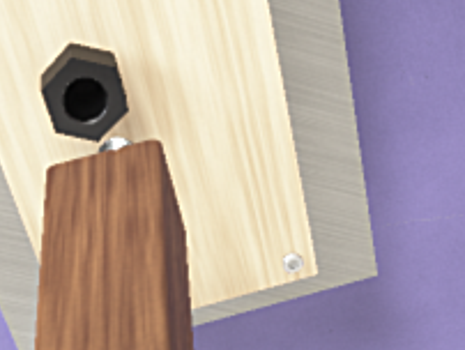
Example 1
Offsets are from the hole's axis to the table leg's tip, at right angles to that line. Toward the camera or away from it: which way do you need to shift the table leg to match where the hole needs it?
Toward
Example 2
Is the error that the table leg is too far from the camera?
Yes
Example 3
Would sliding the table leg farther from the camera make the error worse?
Yes
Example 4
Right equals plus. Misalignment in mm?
5 mm
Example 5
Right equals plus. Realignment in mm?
-5 mm
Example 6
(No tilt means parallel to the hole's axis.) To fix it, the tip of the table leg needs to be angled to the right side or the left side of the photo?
It needs to be angled to the left side.
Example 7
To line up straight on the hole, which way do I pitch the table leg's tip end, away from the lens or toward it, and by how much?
Away from the lens, 5°
